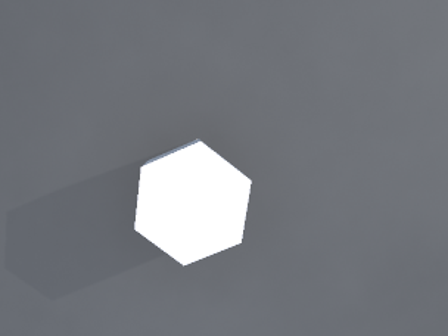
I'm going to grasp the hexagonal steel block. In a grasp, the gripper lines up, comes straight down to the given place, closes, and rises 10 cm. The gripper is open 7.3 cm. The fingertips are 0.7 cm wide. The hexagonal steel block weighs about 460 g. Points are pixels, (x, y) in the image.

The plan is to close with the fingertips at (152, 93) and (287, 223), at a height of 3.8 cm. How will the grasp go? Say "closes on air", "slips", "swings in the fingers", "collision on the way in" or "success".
closes on air
